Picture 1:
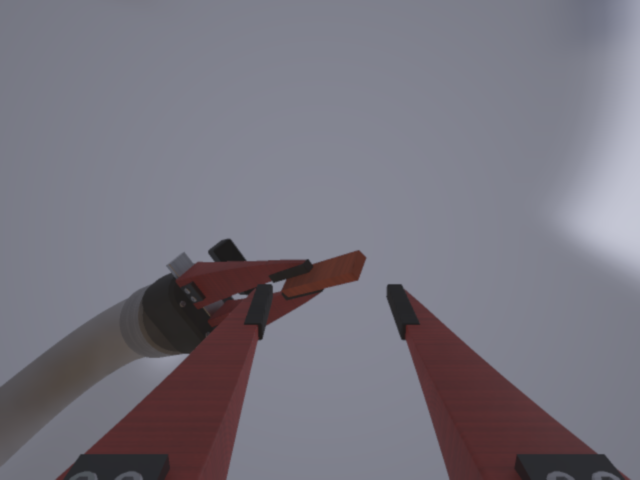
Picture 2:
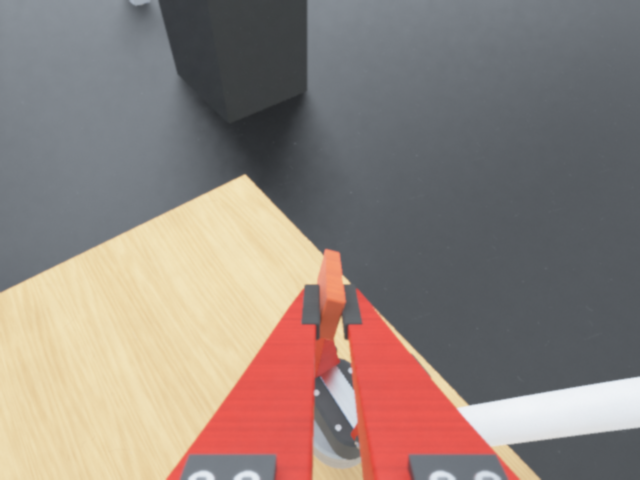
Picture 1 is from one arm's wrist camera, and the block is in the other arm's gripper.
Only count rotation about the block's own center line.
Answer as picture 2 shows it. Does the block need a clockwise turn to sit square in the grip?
No
